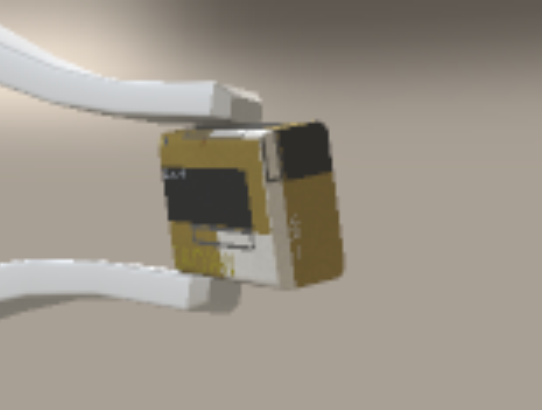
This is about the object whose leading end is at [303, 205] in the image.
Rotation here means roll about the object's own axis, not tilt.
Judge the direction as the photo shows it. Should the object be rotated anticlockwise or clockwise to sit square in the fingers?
clockwise
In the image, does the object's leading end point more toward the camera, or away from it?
toward
